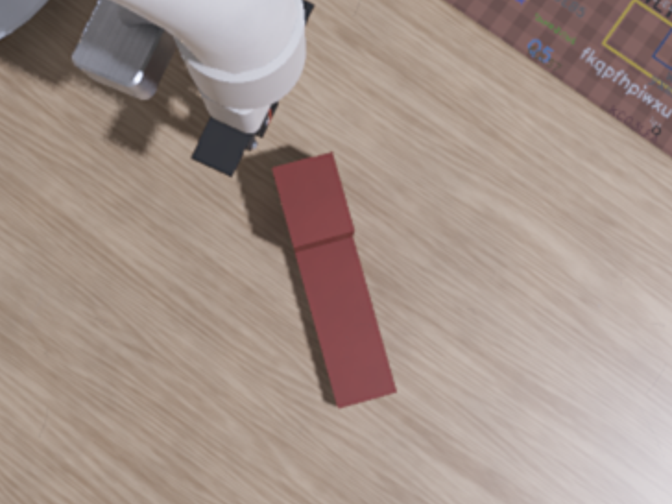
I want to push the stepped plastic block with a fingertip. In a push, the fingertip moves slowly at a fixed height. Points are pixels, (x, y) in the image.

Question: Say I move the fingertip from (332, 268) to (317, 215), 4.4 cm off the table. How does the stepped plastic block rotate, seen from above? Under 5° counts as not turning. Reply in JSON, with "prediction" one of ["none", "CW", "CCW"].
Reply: {"prediction": "none"}
